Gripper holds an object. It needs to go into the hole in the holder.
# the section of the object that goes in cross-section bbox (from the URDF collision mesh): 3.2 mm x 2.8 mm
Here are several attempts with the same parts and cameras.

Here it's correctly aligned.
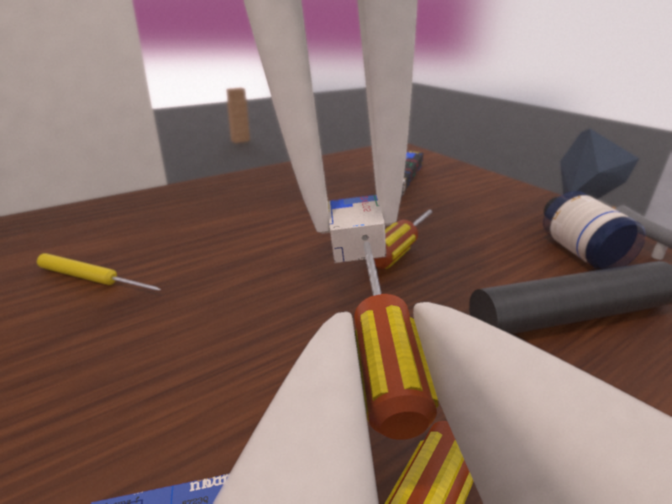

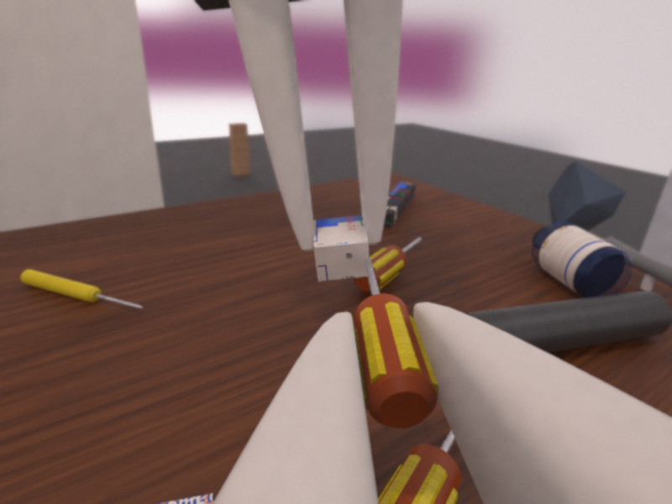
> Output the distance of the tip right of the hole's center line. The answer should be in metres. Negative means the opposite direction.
+0.0081
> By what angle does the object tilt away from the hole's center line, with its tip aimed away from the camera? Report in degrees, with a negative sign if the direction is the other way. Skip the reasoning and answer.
+5
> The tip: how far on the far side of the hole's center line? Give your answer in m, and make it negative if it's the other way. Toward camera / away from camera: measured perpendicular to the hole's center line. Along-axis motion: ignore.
+0.0039
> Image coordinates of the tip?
(367, 260)
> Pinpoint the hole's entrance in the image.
(348, 256)
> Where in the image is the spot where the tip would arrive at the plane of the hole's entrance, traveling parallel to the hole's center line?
(367, 260)

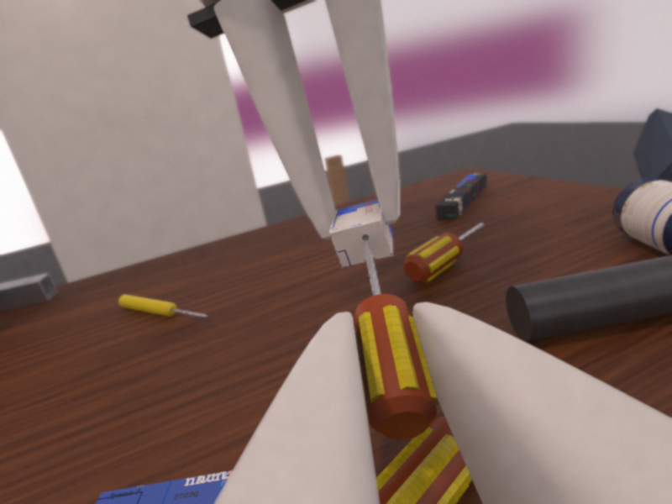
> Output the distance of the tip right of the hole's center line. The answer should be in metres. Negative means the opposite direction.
+0.0007
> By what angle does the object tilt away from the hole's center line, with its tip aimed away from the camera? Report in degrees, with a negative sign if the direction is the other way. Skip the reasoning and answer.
-7
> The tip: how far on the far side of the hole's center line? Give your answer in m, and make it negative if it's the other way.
+0.0014
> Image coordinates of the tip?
(366, 243)
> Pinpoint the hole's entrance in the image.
(365, 237)
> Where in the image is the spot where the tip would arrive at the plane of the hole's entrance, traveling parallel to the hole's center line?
(366, 240)

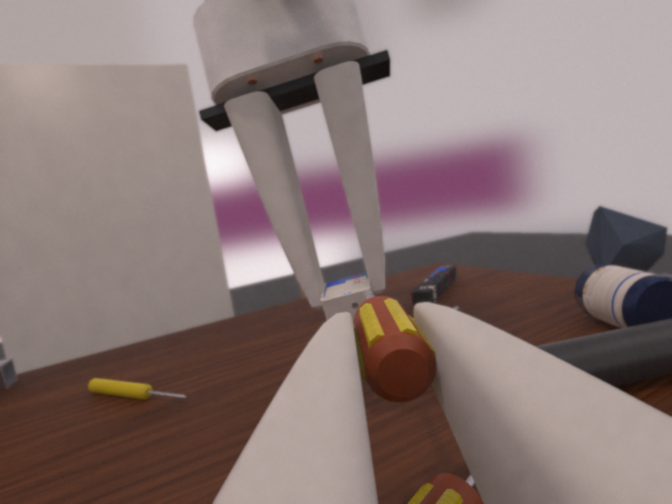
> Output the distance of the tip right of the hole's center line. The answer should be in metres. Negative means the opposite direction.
+0.0059
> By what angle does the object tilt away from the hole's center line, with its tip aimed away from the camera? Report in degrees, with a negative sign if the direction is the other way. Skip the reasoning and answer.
+6
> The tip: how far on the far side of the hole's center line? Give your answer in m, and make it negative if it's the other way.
-0.0071
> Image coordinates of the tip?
(367, 292)
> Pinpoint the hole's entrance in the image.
(355, 305)
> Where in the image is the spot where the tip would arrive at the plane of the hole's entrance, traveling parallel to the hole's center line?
(367, 291)

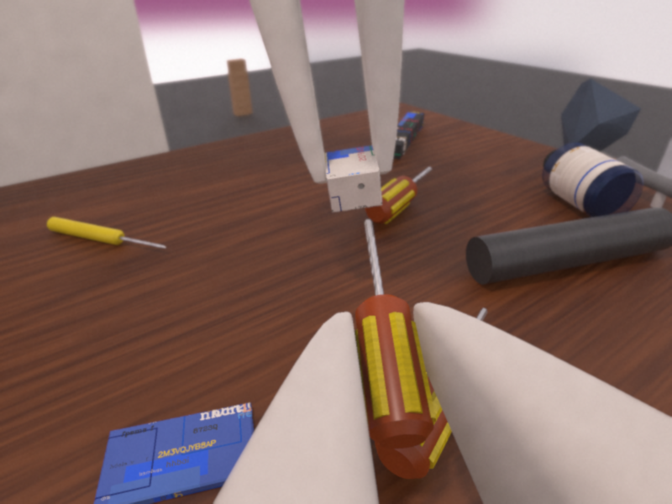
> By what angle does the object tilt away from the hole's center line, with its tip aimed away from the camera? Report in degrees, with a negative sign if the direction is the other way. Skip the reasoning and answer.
-11
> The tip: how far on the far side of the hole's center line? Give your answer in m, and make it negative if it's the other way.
+0.0026
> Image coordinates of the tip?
(368, 221)
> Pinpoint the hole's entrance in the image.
(361, 186)
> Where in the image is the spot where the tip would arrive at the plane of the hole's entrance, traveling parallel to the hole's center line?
(361, 190)

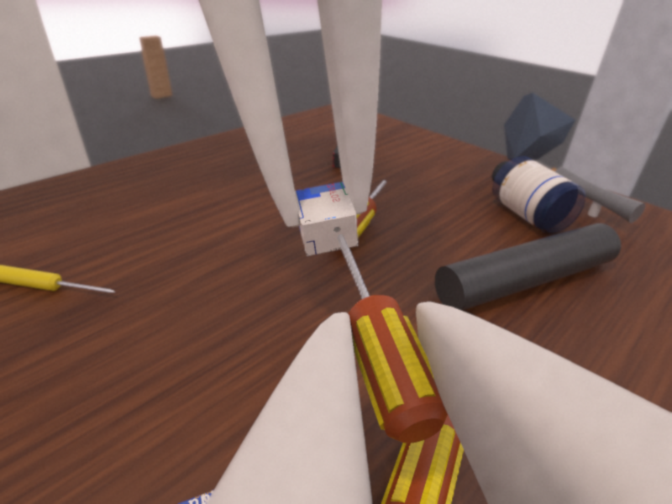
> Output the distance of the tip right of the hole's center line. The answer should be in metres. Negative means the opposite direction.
+0.0003
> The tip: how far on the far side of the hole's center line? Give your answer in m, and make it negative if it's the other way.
-0.0010
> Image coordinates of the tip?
(340, 236)
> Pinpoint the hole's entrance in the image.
(337, 229)
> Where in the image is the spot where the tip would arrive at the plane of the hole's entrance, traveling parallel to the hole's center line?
(337, 227)

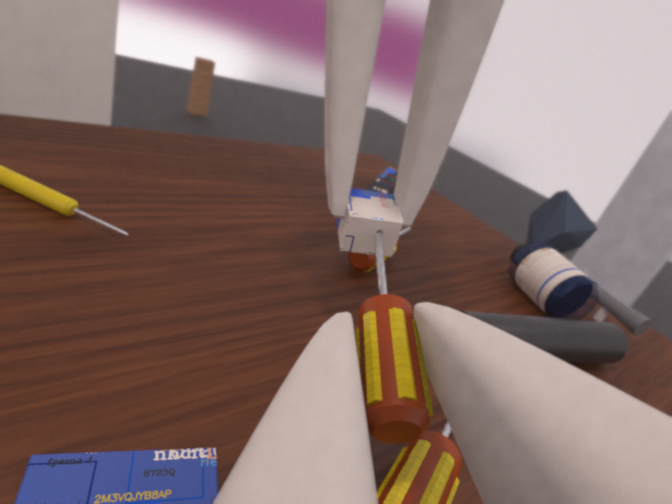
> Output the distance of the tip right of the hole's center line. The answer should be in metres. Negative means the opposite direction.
-0.0013
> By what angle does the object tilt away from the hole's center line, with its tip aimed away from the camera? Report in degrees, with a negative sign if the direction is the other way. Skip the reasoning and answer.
-4
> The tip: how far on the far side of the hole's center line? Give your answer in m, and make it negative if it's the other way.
-0.0004
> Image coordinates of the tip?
(377, 235)
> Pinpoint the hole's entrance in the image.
(379, 232)
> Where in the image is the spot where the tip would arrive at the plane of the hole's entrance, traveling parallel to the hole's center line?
(376, 232)
